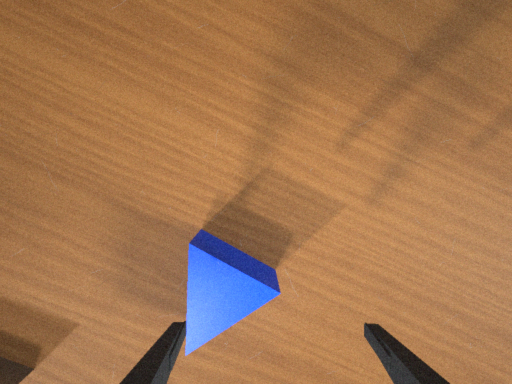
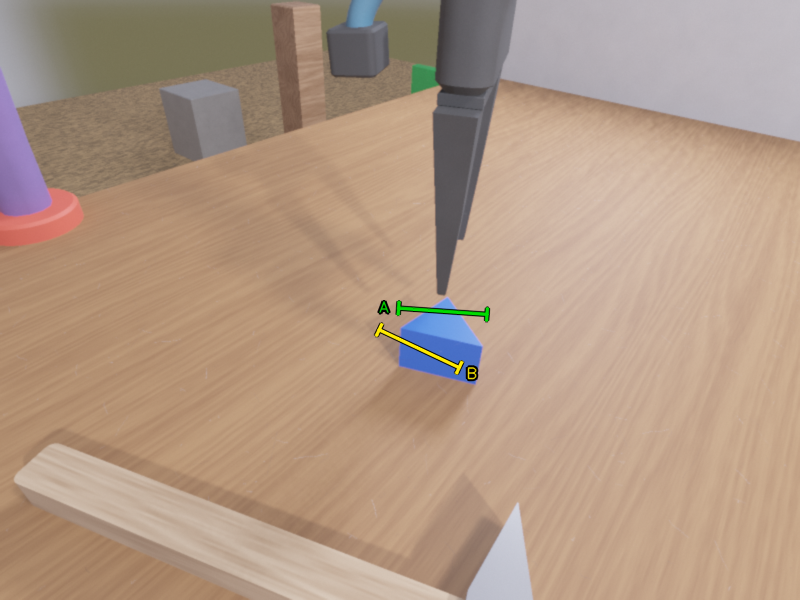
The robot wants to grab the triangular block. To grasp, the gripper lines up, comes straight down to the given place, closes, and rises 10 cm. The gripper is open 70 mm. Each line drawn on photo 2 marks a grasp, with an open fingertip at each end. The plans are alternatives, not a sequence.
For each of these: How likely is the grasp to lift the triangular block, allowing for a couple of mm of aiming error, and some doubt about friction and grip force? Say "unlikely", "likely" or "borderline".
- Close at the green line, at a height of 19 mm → unlikely
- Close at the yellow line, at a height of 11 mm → unlikely
